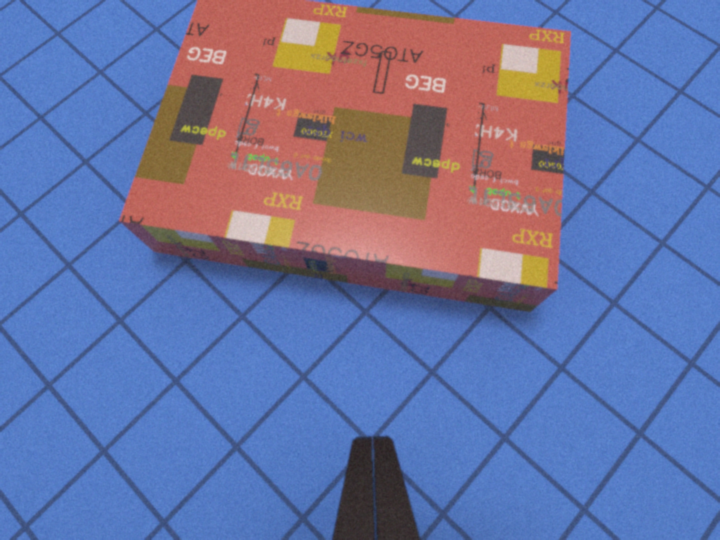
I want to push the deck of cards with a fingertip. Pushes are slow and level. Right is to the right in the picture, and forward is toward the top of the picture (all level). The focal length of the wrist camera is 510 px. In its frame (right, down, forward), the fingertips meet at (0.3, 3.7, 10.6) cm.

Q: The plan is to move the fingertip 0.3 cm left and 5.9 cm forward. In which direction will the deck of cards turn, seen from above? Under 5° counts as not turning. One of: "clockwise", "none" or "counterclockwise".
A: none
